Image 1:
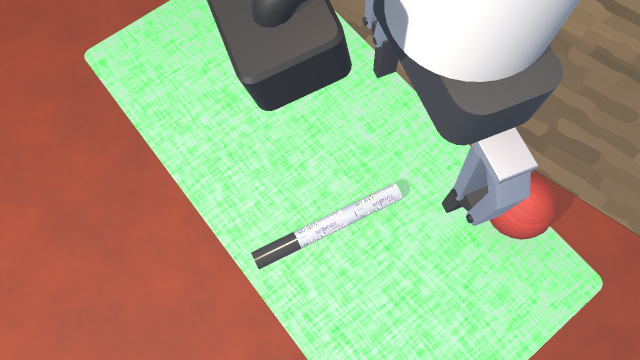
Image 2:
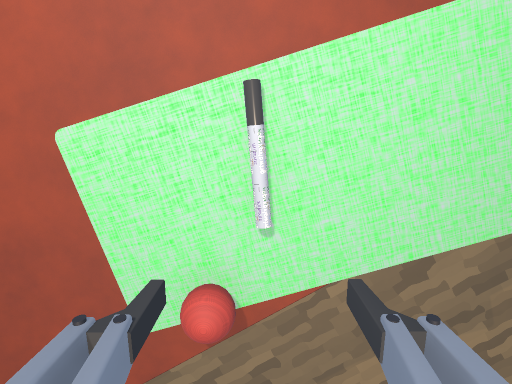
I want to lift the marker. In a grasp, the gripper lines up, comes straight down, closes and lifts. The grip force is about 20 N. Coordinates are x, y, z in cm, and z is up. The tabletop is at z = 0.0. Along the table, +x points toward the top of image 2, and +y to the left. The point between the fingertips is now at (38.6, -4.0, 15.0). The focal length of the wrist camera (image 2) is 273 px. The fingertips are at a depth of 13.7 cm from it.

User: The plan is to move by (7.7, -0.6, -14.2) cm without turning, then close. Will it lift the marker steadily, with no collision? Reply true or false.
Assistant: true
